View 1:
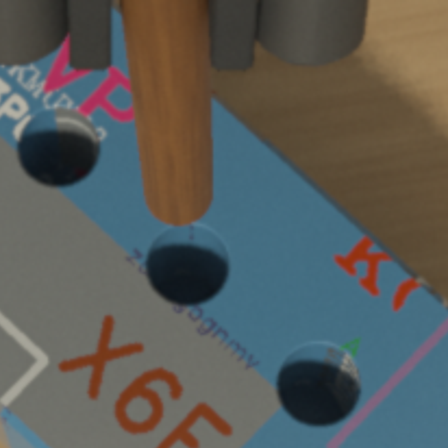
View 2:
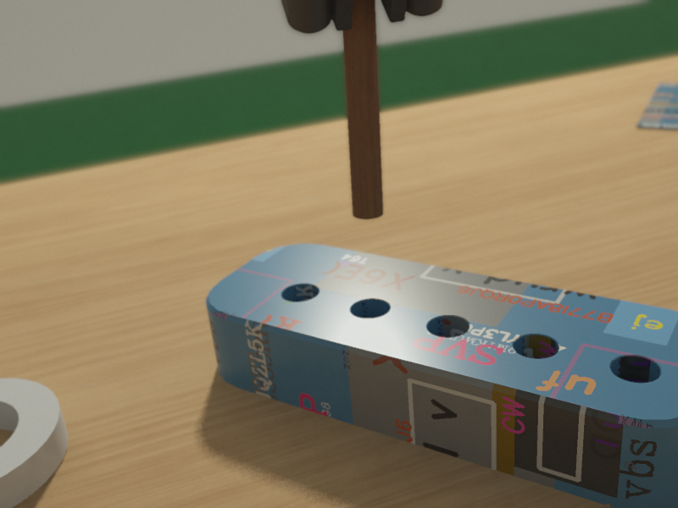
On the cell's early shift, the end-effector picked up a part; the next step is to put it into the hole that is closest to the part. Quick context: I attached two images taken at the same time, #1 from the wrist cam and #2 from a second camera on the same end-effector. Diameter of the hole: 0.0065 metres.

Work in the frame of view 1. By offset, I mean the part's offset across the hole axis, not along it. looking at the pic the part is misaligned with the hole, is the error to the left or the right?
to the left

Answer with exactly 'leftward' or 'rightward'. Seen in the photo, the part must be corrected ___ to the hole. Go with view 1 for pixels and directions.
rightward

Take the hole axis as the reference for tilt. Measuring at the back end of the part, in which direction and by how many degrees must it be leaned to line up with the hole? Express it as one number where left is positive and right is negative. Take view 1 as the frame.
-1.9°

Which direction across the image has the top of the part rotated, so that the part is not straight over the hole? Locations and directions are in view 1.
Left

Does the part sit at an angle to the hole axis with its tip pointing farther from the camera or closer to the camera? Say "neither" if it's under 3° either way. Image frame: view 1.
neither

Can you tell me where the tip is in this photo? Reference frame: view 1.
x=178, y=192

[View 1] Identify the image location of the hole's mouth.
x=187, y=264

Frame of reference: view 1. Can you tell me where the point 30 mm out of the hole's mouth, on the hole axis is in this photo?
x=195, y=118

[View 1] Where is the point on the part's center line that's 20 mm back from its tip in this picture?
x=170, y=84

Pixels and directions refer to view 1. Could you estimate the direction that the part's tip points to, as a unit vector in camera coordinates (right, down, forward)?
[0.06, 0.09, 0.99]

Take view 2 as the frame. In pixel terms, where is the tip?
x=368, y=213

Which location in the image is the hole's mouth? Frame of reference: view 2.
x=370, y=308

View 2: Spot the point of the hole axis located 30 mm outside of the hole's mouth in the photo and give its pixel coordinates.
x=355, y=130

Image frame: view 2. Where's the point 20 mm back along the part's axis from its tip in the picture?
x=361, y=84

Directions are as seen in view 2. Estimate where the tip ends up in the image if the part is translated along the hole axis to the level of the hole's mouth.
x=375, y=307

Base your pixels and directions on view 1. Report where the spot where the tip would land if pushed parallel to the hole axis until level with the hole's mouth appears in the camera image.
x=176, y=265

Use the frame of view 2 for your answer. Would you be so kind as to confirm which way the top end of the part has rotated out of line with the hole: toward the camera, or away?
Away

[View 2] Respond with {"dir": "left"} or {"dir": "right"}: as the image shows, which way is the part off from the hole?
{"dir": "right"}

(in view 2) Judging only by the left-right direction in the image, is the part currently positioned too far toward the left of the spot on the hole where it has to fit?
No
